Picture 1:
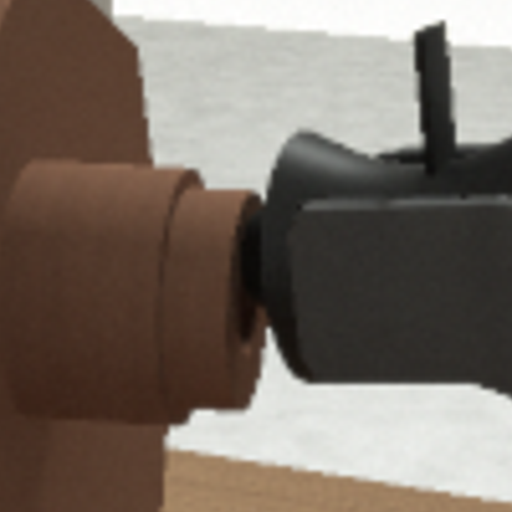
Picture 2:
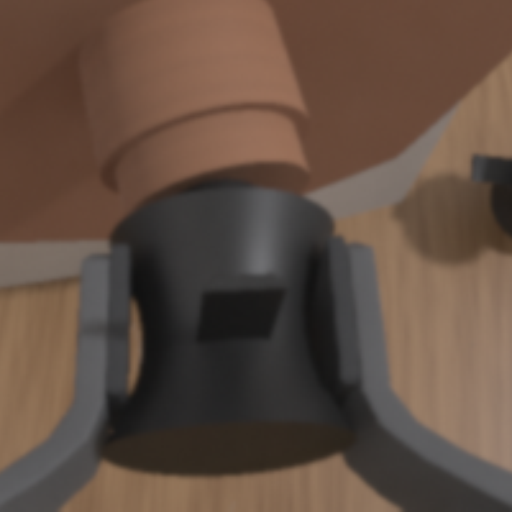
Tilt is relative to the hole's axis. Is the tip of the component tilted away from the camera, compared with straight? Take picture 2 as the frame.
Yes

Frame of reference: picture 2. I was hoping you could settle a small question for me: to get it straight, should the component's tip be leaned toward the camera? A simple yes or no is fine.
Yes

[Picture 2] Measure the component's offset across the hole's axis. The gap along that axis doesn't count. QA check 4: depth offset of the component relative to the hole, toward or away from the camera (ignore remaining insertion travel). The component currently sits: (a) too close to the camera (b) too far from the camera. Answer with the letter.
a

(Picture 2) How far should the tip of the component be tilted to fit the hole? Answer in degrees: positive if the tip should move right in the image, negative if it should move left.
-10°

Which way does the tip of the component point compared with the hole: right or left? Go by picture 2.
Right
